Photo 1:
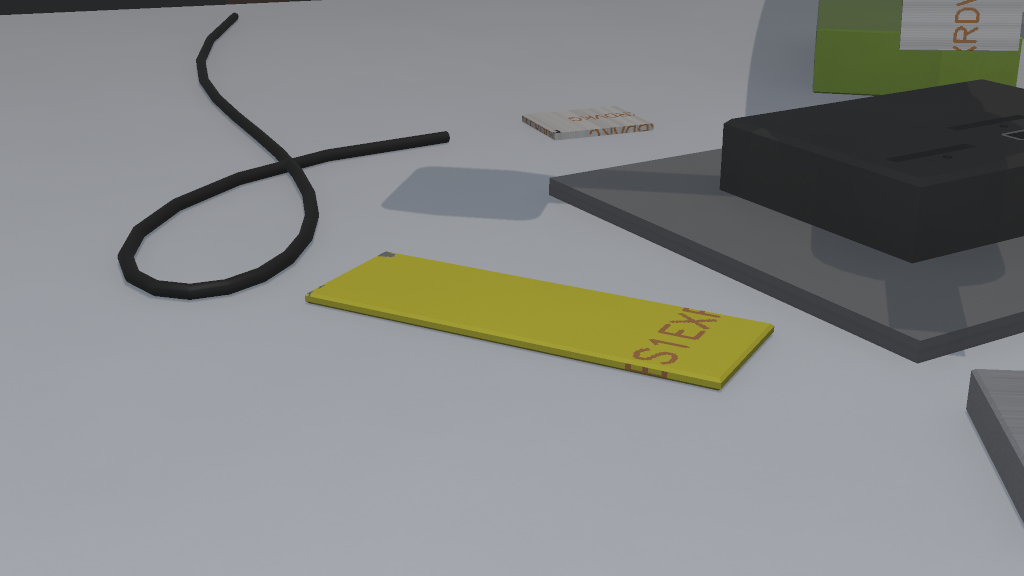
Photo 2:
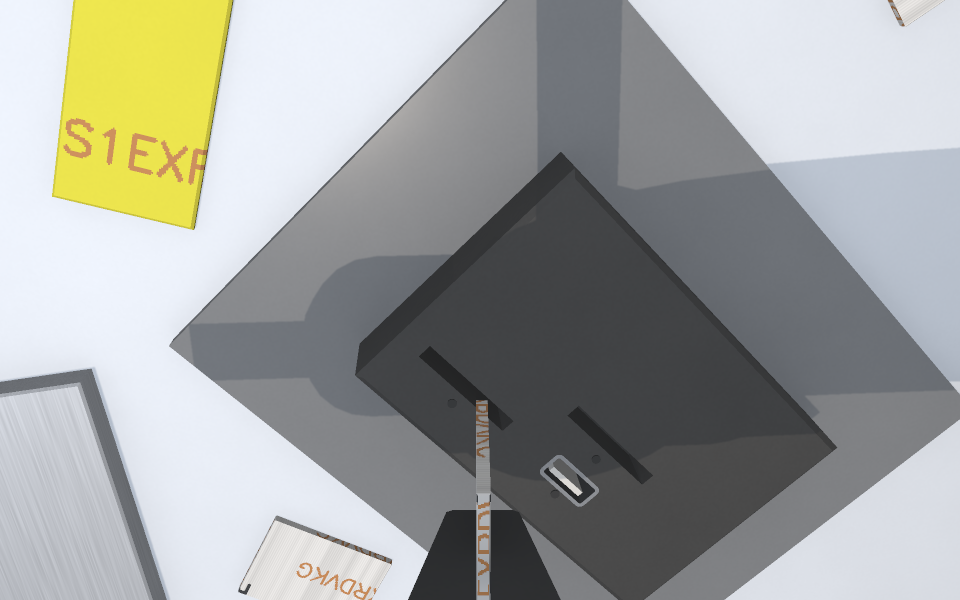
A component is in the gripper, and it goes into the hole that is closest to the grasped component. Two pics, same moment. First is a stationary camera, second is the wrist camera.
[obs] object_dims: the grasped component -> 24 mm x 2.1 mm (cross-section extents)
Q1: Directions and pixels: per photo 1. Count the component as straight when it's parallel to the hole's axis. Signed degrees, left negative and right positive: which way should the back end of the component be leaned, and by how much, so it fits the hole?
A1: +2°
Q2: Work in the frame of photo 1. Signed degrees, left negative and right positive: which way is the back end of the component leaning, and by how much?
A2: -2°
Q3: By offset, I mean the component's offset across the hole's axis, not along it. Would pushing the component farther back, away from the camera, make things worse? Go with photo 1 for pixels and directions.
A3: Yes
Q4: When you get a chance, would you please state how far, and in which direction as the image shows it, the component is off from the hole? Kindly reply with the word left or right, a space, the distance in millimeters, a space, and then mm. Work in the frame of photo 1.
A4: right 2.9 mm
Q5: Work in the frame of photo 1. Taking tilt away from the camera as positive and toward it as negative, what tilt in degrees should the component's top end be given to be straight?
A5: +4°
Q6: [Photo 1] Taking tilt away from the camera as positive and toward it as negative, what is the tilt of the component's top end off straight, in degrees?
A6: -4°
